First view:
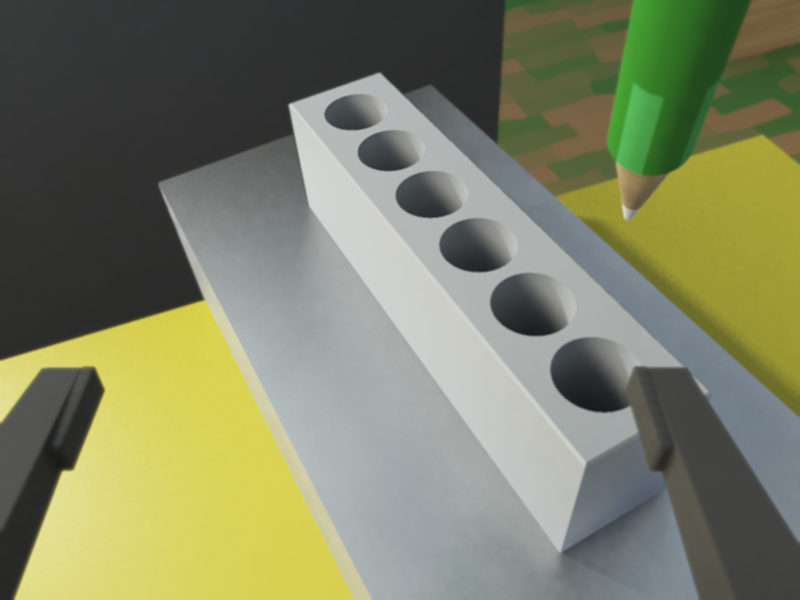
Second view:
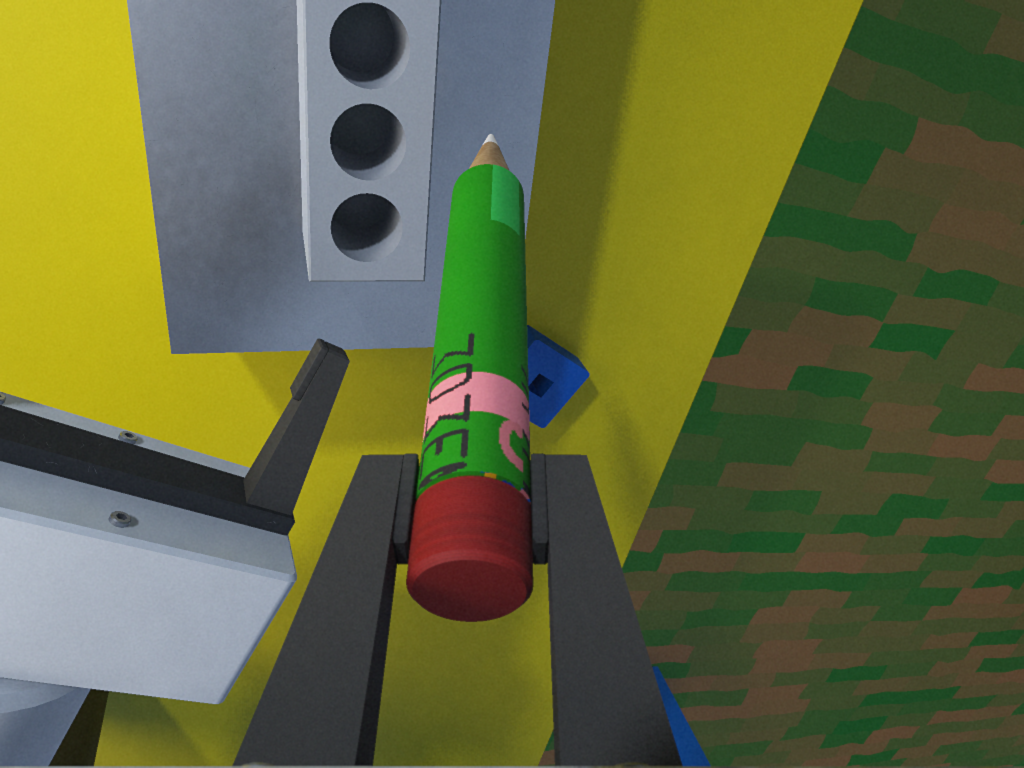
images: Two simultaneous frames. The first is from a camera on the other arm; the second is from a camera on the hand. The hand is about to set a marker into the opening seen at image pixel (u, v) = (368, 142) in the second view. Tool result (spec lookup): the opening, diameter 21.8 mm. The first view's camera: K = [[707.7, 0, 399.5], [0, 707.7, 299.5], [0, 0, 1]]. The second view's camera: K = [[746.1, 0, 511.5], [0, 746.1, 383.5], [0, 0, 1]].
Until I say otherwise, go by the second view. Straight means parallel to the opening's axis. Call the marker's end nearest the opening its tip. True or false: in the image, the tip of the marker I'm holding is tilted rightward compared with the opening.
True
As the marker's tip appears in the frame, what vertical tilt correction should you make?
Tip tilted down
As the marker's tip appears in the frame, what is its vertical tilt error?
Tip tilted up
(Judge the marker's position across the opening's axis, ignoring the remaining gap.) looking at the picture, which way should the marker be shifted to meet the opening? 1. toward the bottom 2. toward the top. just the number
1
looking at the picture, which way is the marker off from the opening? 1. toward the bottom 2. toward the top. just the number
2
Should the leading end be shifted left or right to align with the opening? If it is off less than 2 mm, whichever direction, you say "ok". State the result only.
Left
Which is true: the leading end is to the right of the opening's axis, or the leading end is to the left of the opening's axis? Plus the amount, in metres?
Right, 0.0342 m
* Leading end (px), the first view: (628, 217)
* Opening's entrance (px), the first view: (532, 303)
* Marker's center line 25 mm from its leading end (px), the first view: (643, 165)
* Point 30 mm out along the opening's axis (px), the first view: (543, 216)
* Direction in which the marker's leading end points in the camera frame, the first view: [0.15, 0.38, 0.91]
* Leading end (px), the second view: (491, 137)
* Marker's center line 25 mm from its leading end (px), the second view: (489, 178)
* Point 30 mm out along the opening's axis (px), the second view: (382, 170)
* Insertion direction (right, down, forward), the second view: [-0.27, -0.50, 0.82]
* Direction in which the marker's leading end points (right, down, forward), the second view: [0.00, -0.68, 0.73]
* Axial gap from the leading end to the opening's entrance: 0.0090 m
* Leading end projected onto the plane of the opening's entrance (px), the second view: (483, 130)
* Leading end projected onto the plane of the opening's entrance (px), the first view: (621, 241)
